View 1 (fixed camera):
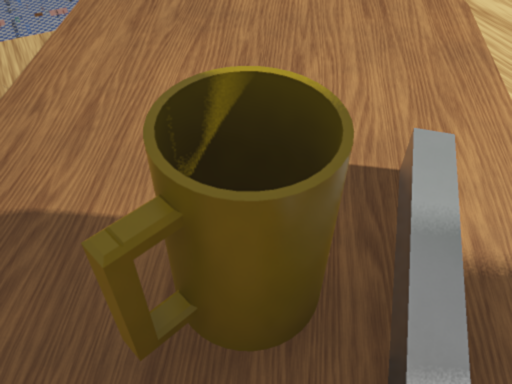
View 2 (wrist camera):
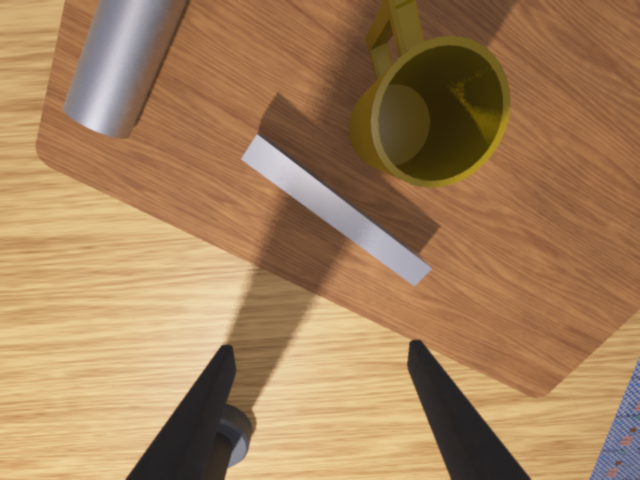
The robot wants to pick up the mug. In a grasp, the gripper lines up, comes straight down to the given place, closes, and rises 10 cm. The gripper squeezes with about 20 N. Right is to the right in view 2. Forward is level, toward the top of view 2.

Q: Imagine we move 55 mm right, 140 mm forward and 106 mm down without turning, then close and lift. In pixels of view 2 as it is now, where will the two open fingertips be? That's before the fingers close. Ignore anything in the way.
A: [357, 25] and [472, 22]

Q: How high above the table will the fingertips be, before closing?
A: 54 mm

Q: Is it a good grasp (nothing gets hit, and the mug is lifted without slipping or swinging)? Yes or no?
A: Yes
